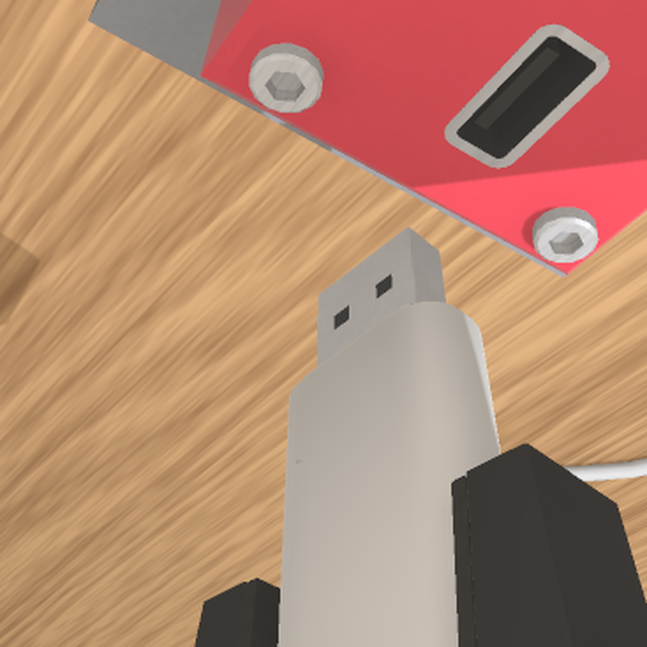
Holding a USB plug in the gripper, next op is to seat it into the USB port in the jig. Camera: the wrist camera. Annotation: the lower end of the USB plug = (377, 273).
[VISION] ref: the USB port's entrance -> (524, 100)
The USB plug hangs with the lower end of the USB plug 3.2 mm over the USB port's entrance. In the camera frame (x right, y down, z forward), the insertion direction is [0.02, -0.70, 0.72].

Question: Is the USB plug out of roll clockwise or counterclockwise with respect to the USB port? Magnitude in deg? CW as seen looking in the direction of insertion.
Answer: Clockwise, 11.7°
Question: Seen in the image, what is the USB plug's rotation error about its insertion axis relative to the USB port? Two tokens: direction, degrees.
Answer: clockwise 11.7
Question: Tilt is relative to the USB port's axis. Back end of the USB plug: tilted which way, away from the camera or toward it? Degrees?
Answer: Toward the camera, 5.3°
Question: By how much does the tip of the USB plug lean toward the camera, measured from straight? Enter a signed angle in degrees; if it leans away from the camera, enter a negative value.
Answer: -5.3°
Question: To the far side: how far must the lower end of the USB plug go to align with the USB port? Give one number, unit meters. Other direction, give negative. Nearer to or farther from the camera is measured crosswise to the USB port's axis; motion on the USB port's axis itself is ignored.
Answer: -0.0175
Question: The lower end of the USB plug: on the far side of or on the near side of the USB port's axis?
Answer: Far side
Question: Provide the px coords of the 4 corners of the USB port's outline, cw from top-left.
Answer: (551, 32), (599, 64), (500, 161), (453, 133)
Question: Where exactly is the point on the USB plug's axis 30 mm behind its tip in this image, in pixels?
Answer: (392, 551)
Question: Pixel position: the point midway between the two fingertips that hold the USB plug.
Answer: (396, 556)
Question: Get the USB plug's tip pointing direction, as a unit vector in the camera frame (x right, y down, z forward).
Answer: [-0.05, -0.62, 0.78]
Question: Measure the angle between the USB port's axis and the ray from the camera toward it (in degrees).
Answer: 37.4°
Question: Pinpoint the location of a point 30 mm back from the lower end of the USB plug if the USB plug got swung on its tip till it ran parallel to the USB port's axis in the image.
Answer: (362, 573)
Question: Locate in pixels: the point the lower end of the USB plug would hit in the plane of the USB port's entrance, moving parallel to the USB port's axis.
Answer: (379, 248)
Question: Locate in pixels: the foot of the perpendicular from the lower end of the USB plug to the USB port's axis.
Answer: (527, 124)
